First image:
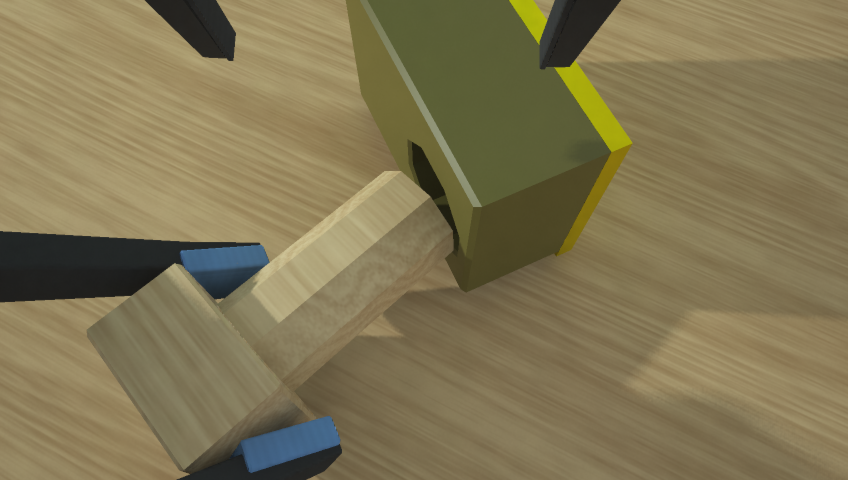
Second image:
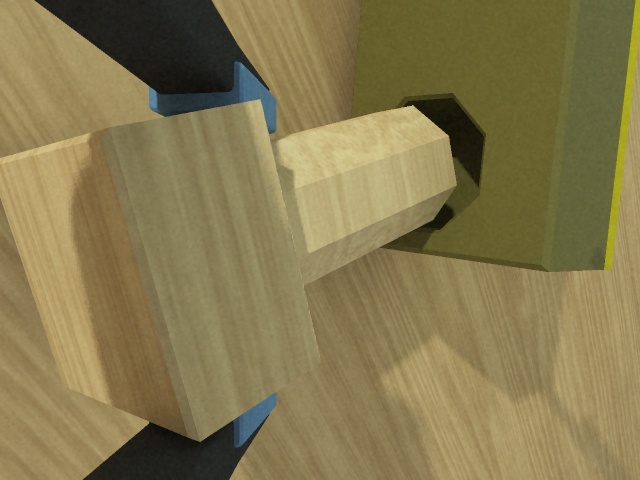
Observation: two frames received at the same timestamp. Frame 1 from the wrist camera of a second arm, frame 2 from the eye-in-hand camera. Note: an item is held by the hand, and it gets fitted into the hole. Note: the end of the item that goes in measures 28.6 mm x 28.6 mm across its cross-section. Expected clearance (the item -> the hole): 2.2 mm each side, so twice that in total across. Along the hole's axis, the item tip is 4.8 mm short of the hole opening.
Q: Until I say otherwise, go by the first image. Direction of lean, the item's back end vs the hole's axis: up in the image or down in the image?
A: down
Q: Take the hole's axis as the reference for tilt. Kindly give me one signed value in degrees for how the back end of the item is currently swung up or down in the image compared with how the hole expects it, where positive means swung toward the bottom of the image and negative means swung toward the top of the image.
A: +16°
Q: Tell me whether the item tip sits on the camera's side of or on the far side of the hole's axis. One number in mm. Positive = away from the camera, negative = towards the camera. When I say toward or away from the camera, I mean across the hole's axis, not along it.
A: +1
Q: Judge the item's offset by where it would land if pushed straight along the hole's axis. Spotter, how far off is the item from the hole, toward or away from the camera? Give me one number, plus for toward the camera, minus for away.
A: -1 mm
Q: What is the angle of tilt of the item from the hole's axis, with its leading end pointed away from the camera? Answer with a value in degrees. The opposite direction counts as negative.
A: +9
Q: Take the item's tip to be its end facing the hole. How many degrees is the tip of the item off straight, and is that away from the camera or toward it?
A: 9°, away from the camera
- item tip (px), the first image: (419, 210)
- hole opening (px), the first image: (432, 198)
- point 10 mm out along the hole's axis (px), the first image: (401, 211)
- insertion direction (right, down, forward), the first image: [0.91, -0.39, 0.16]
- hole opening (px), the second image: (421, 163)
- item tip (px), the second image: (403, 166)
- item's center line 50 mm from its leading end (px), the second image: (256, 221)
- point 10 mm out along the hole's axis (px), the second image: (397, 158)
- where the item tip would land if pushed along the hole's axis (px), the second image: (414, 168)
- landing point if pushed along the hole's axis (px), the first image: (434, 204)
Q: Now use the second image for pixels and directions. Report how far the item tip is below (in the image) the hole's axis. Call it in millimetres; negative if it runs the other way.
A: +1
